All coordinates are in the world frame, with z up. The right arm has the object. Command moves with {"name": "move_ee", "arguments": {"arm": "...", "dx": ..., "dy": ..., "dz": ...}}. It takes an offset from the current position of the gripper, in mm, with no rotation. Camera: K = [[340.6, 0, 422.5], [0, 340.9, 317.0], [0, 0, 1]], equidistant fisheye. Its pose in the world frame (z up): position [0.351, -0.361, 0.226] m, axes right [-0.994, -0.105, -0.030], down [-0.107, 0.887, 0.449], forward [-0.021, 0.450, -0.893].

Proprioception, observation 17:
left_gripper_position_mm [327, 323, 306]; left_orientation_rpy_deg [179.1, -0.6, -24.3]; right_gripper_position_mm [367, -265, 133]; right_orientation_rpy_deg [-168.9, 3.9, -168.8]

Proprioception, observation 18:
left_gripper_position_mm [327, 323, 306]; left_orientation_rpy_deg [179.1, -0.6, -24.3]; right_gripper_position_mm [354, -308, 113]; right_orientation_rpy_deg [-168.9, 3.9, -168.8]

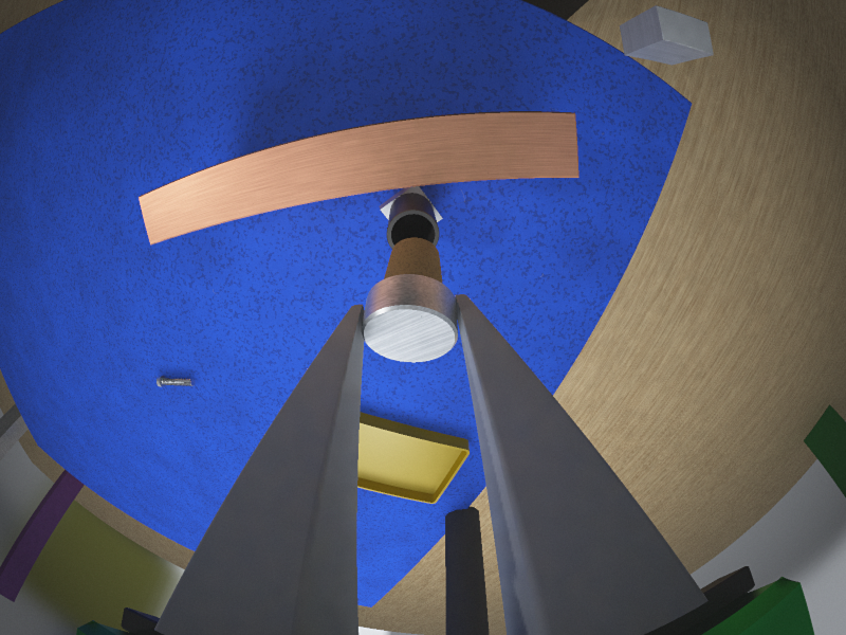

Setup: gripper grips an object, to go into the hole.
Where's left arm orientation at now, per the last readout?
[179.1, -0.6, -24.3]

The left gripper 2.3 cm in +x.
{"name": "move_ee", "arguments": {"arm": "left", "dx": 23, "dy": 0, "dz": 0}}
